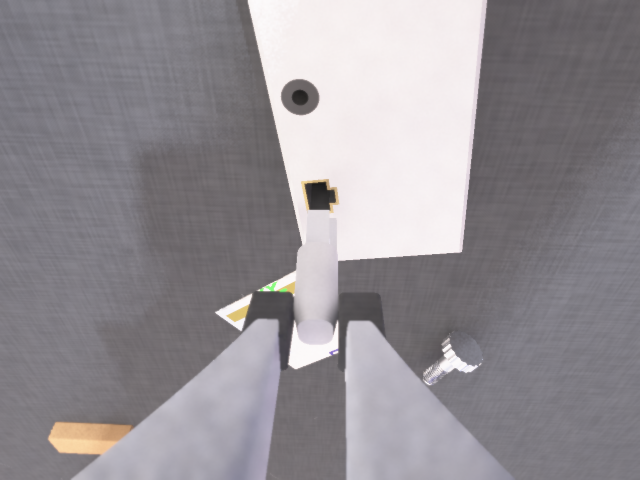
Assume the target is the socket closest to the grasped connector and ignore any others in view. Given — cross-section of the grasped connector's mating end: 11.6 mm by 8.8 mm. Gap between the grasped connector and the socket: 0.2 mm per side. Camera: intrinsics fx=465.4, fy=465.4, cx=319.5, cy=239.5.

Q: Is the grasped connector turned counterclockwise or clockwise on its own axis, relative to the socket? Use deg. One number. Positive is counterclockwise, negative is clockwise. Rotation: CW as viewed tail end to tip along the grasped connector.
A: -7
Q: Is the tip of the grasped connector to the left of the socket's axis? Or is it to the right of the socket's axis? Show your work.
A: Tip at (318, 223), socket at (317, 197)
Gap along the axis ≈ 8.1 mm
Pushed straight in, it lands at (319, 206)
Its miss has a component of 2.7 px right
Scale that way ≈ 3.11 px/mm
Offset = 2.7 / 3.11 = 0.9 mm
Answer: right
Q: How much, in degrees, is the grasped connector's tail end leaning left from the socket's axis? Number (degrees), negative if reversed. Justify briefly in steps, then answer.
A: Tip at (318, 223)
30 mm back along its center line: (316, 299)
If it were straight, that would be at (314, 298)
The difference has a component of 1.9 px right
At about 3.78 px/mm, that's 1.9 / 3.78 = 0.5 mm
Its tail end leans asin(0.5 / 30) = 1° that way, so its tip points left
Answer: -1
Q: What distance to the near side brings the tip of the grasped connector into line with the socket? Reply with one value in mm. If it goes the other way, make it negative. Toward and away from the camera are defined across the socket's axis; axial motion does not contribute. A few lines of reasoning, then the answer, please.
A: Tip at (318, 223), socket at (317, 197)
Gap along the axis ≈ 8.1 mm
Pushed straight in, it lands at (319, 206)
Its miss has a component of 9.2 px to the far side
Scale that way ≈ 2.44 px/mm
Offset = 9.2 / 2.44 = 3.8 mm
Answer: 3.8
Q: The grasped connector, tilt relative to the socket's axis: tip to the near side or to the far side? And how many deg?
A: near side, 1°
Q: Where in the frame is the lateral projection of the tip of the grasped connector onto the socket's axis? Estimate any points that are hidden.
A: (316, 213)
